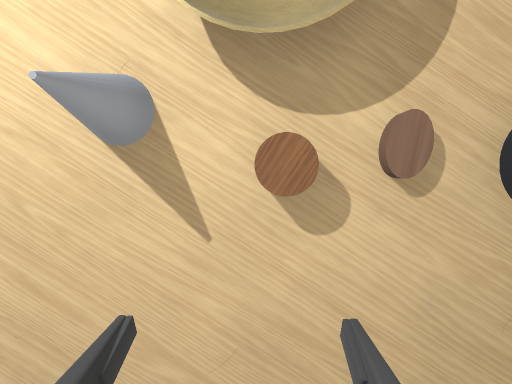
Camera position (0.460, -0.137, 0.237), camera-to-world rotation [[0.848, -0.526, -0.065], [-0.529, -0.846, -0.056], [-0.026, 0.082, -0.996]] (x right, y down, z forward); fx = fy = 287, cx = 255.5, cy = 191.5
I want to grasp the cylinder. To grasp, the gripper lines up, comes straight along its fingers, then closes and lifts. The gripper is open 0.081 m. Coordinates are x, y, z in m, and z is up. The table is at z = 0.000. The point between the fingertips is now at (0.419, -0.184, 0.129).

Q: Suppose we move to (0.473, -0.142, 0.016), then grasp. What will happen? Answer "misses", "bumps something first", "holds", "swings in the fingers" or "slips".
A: holds

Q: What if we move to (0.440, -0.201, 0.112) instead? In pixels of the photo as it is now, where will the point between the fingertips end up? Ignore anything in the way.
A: (299, 312)

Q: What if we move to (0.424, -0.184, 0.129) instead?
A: (248, 318)
